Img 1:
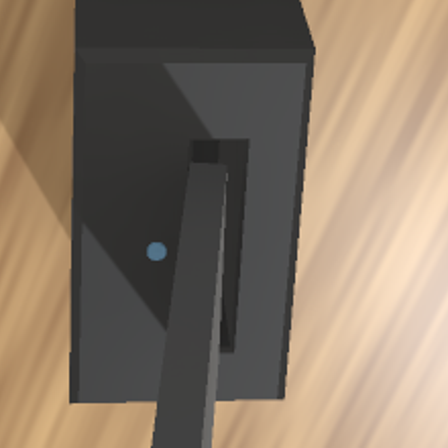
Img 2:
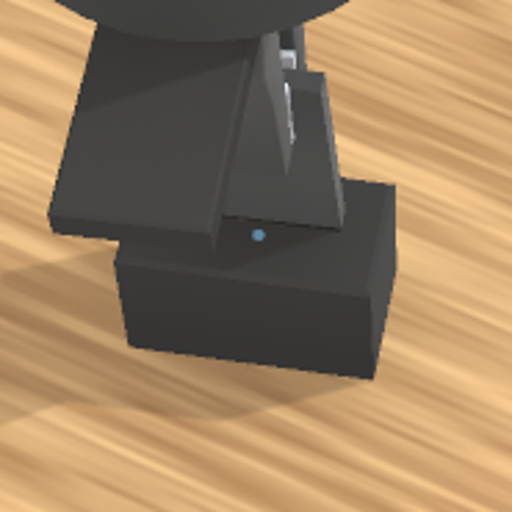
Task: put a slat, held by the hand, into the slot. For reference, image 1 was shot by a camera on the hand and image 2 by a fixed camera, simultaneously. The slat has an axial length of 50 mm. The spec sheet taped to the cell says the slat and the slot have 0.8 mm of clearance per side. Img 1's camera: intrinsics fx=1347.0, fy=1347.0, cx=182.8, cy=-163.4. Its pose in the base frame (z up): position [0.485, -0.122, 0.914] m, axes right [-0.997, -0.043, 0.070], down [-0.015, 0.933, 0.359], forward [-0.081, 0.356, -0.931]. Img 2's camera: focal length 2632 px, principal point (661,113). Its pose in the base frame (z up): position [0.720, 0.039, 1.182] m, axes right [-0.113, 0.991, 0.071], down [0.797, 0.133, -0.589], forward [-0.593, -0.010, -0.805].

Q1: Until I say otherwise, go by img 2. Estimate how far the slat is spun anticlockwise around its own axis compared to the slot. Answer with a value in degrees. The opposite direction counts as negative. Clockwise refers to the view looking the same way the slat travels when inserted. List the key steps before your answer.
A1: Across its leading end, its midline runs from (201,202) to (343,219)
Matched to the slot, that would run from (201,201) to (343,220)
So it's rolled about 1° anticlockwise
So: +1
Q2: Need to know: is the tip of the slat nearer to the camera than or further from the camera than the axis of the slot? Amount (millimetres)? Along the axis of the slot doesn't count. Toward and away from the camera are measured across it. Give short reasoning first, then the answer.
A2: Img 2: leading end at (272,211), slot at (265,207)
Img 1: leading end at (204,263), slot at (212,249)
Let g be the gap along the axis, d the offset away from img 2's camera, and s the offset to the right in img 2
s ≈ 1.1 mm
In img 2 it looks -0.6 mm out along the axis: 0.56 g + 0.83 d = -0.6
In img 1 it looks 1.3 mm out along the axis: 0.62 g - 0.08 d + 0.78 s = 1.3
Solving: g = 0.6 mm, d = -1.1 mm
So: nearer, 1.1 mm
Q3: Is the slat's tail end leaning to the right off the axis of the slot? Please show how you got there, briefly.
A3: Leading end at (272,211)
10 mm back along its center line: (267,185)
If it were straight, that would be at (269,178)
The difference has a component of 2.9 px to the left
At about 5.95 px/mm, that's 2.9 / 5.95 = 0.5 mm
Its tail end leans asin(0.5 / 10) = 3° that way, so its leading end points to the right
So: no
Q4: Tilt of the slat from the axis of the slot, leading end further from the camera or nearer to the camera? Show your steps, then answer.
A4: Leading end at (272,211)
10 mm back along its center line: (267,185)
If it were straight, that would be at (269,178)
The difference has a component of 7.0 px nearer to the camera
At about 4.83 px/mm, that's 7.0 / 4.83 = 1.4 mm
Its tail end leans asin(1.4 / 10) = 8° that way, so its leading end points further from the camera
So: further
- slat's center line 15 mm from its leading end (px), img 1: (194,366)
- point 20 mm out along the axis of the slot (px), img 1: (232,392)
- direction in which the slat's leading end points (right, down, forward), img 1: [0.08, -0.34, 0.94]
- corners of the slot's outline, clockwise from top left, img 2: (193,185), (343,205), (337,230), (187,210)
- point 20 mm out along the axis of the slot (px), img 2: (259,141)
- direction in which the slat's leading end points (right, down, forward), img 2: [-0.04, 0.46, 0.89]
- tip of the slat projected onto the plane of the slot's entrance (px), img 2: (272,212)
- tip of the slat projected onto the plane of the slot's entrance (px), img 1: (204,260)
